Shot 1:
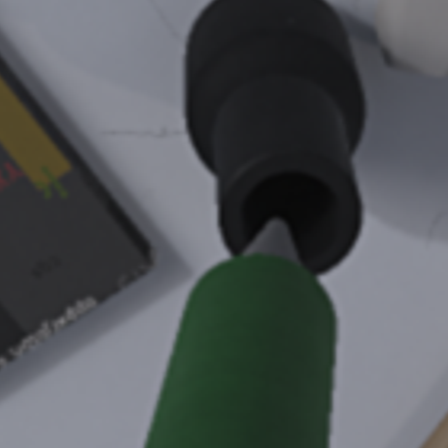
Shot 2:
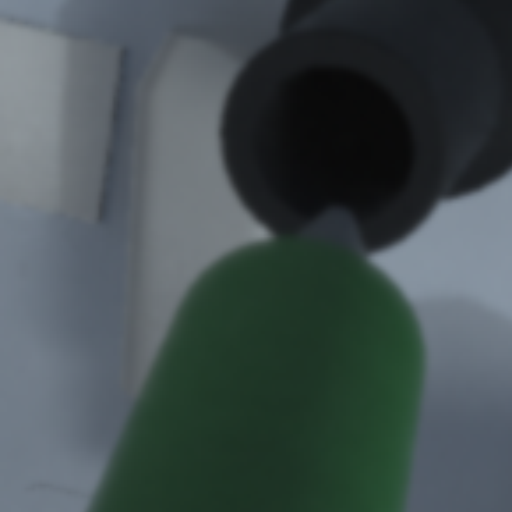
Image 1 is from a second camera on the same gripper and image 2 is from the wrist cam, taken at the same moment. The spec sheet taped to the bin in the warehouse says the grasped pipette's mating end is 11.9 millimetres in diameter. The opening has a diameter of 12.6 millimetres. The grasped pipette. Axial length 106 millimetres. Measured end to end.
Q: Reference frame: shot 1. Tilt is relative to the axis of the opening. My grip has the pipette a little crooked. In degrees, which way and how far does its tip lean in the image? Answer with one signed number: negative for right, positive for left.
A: -6°

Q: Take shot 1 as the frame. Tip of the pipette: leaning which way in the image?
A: Right

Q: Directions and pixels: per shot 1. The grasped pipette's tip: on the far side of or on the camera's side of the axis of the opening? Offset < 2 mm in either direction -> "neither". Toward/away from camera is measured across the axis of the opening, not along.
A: Camera's side

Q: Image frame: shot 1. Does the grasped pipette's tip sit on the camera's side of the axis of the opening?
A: Yes

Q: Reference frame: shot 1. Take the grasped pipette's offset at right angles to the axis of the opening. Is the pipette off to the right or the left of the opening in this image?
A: The left

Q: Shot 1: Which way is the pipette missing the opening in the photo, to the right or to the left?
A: It's missing it to the left.

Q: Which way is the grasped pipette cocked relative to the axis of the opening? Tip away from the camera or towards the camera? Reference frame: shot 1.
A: Away

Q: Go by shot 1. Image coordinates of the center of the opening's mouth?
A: (290, 218)

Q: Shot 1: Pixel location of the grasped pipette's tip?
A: (277, 229)

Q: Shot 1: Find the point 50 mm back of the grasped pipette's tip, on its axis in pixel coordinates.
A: (241, 428)

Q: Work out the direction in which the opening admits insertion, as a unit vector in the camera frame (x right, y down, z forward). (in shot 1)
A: [-0.01, -0.33, 0.94]

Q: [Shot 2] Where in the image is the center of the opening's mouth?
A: (333, 146)

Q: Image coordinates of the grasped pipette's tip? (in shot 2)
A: (337, 223)

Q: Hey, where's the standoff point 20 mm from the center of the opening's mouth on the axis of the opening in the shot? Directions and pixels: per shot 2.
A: (273, 206)

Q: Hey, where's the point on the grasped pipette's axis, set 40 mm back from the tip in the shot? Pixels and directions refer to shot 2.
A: (277, 433)

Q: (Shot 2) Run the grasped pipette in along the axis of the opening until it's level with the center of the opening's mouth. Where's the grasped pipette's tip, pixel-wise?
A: (366, 190)

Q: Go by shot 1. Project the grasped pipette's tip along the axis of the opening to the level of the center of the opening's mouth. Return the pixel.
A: (272, 192)

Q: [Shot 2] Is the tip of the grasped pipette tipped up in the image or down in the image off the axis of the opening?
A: Up

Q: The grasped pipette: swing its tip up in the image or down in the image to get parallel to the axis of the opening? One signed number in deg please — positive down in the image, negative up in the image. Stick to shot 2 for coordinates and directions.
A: 4
